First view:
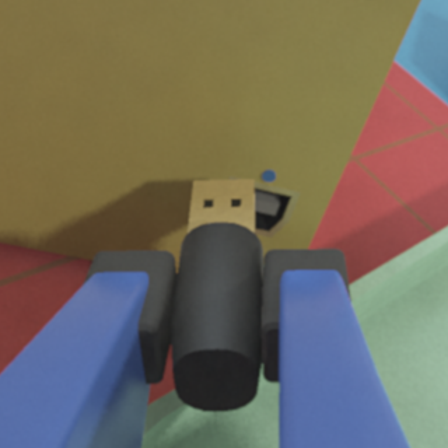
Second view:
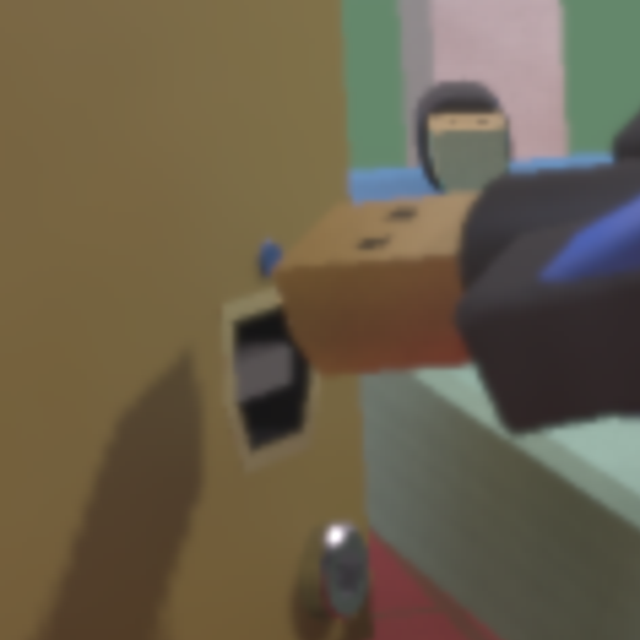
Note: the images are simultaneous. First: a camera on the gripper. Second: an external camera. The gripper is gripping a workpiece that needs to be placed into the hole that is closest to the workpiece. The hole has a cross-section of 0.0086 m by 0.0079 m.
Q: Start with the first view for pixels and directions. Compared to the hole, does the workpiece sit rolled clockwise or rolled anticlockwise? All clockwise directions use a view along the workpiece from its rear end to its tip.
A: anticlockwise
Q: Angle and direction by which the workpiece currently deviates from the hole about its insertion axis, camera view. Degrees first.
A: 17° counterclockwise
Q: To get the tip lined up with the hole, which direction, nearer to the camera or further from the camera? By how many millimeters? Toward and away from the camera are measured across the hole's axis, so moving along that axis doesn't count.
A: further, 7 mm
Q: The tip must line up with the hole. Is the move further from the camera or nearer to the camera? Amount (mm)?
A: further, 7 mm
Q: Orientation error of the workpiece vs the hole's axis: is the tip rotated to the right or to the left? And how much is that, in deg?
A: left, 1°
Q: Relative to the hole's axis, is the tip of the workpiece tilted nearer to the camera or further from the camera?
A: further
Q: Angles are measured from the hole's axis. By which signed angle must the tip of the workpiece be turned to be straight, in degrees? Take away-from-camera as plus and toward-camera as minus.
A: -7°
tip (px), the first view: (225, 201)
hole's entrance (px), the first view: (256, 209)
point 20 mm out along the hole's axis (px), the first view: (254, 309)
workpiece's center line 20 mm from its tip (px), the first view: (220, 299)
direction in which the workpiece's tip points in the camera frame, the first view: [-0.03, -0.67, 0.74]
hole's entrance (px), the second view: (273, 374)
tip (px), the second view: (319, 295)
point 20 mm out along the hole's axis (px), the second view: (581, 394)
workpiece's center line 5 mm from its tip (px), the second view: (396, 289)
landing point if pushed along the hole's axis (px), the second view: (214, 289)
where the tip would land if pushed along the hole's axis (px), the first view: (227, 169)
